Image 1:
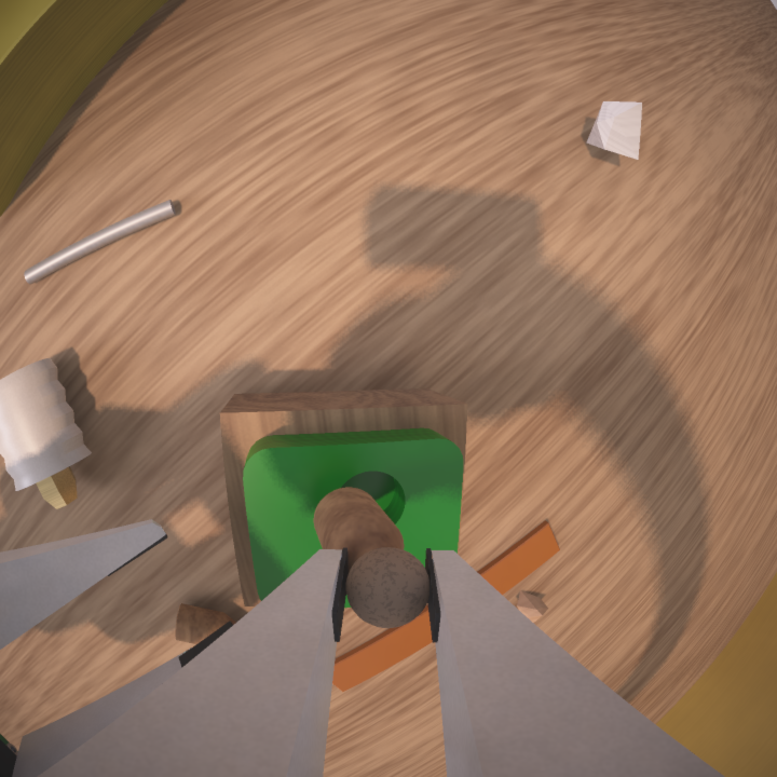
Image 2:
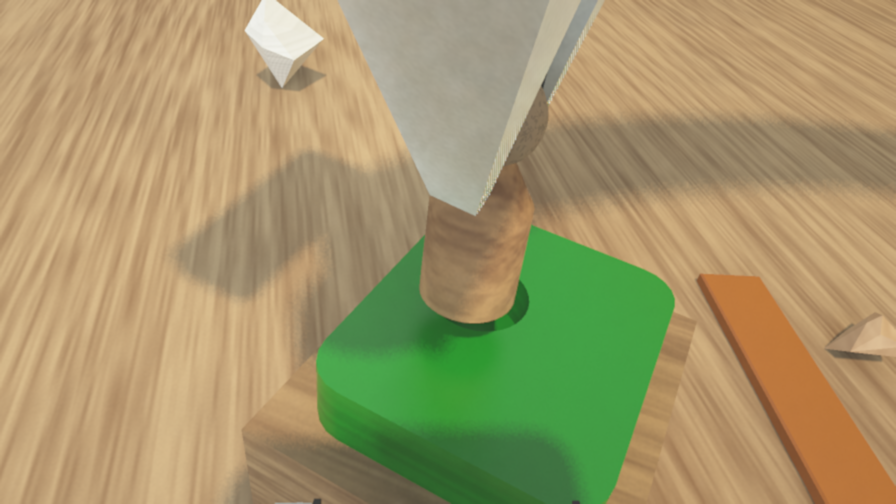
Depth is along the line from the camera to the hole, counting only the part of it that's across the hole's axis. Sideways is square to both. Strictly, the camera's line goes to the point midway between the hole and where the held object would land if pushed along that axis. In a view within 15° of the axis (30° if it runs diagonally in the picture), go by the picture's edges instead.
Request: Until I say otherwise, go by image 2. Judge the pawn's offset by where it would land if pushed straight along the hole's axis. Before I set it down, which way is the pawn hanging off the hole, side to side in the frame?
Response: Left
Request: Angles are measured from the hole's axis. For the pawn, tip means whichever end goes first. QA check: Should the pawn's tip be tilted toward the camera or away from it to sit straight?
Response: The tip should be tilted 4.1° away from the camera.
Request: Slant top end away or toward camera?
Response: toward
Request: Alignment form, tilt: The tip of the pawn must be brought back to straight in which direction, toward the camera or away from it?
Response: The tip must be brought back 4.1° away from the camera.
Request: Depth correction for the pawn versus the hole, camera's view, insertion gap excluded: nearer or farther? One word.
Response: farther
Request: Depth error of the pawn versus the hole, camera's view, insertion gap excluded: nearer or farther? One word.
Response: nearer
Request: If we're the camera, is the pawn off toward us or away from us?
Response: toward us
